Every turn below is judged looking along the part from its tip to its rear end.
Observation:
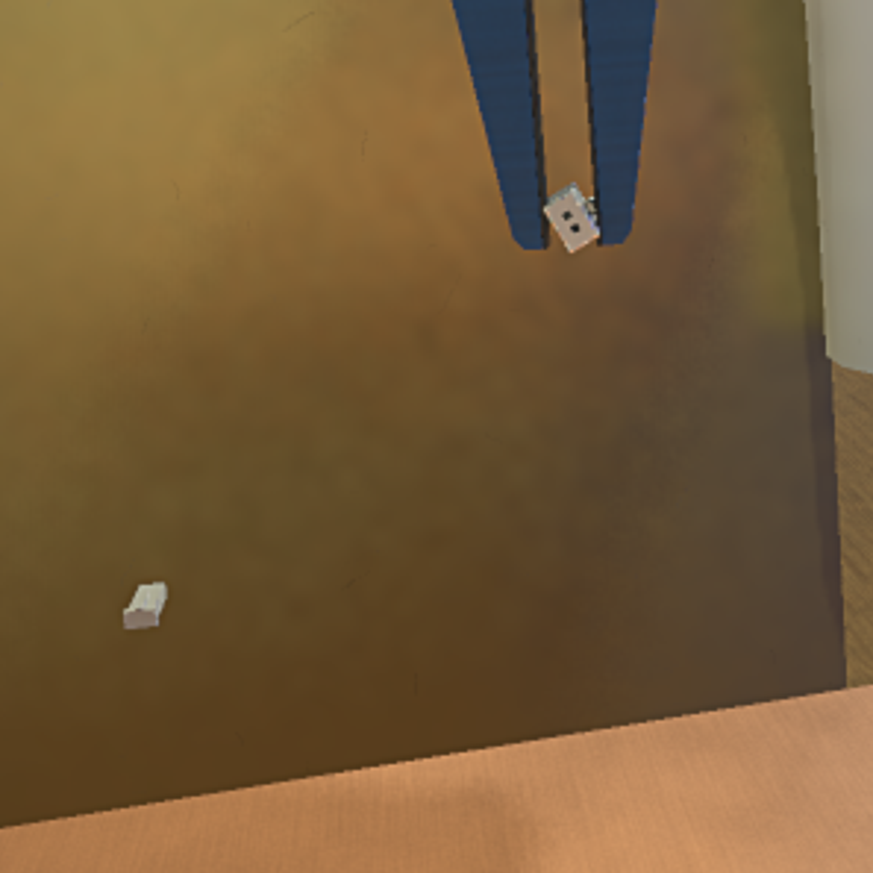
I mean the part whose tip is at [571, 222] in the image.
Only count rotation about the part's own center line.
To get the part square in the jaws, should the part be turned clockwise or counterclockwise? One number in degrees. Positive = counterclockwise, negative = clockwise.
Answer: -28
